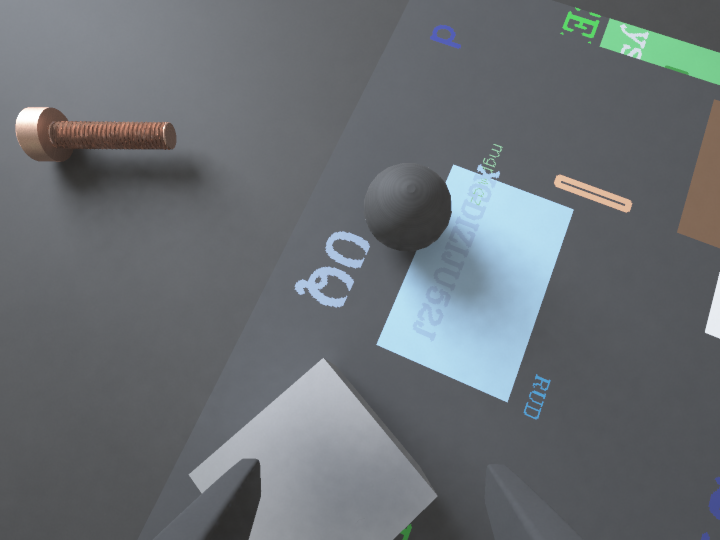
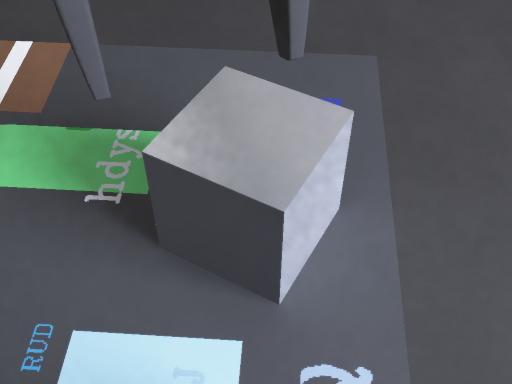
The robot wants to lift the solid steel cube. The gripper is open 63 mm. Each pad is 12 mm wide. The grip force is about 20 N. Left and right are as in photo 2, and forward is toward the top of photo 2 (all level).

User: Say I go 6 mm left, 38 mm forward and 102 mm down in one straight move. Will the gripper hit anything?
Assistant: Yes
